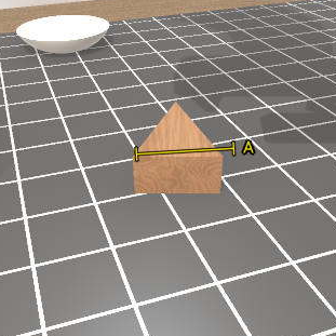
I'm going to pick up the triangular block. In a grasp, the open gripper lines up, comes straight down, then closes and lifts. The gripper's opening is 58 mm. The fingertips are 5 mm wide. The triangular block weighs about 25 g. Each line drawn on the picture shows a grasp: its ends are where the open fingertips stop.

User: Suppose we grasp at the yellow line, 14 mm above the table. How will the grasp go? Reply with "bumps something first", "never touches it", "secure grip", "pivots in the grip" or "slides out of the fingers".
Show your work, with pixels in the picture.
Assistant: Open fingertips: (136, 154) and (233, 148)
Way in: clear.
The fingers overlap it by 11 mm from their tips.
Width at the pads: 32 mm
Once gripped, the pads press on it about 20° from head-on.
Weight: about 25 g
Center of mass: (176, 153), 0 mm horizontally from the middle of where it's gripped
The pads can hold that.
Answer: secure grip
